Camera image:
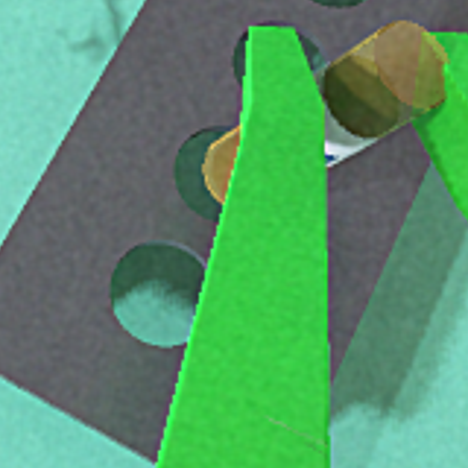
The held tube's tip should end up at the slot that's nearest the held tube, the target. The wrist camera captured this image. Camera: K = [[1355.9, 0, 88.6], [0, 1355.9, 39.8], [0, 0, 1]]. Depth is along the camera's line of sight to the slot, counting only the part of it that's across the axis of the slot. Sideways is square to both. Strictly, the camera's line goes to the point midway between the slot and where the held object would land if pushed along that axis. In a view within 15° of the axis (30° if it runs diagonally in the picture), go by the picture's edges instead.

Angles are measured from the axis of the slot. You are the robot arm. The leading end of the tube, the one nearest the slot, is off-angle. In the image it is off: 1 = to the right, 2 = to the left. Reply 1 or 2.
2
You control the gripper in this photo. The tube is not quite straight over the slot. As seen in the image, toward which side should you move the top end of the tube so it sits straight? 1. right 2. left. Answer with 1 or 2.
2
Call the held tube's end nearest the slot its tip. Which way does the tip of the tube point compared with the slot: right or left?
Left
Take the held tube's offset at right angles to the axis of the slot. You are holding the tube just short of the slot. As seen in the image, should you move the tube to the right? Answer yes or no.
No
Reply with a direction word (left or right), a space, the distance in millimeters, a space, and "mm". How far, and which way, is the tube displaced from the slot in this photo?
right 1 mm
